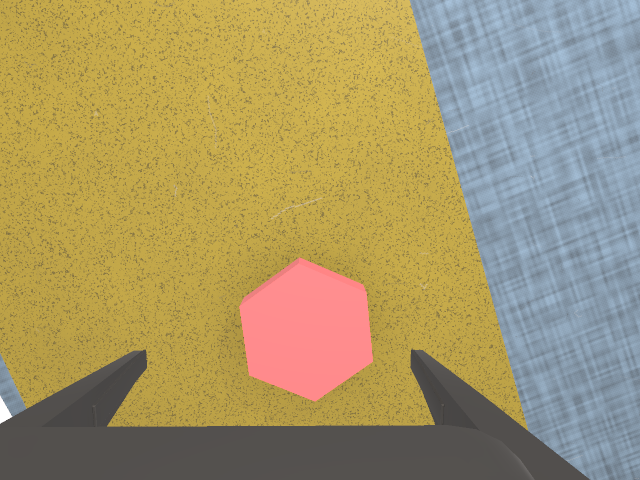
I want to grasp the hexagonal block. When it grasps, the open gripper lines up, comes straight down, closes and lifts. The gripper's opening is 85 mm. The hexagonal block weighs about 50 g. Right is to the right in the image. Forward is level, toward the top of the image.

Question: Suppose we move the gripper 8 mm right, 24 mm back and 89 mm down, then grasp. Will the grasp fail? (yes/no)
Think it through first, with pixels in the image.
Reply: Open fingertips: [226, 330] and [387, 330]
Their height above the table: 8 mm
Way in: clear.
The fingers overlap it by 7 mm from their tips.
Width at the pads: 65 mm
Once gripped, the pads press on it about 5° from head-on.
Weight: about 50 g
Center of mass: [307, 328], 2 mm horizontally from the middle of where it's gripped
The pads can hold that.
Answer: no
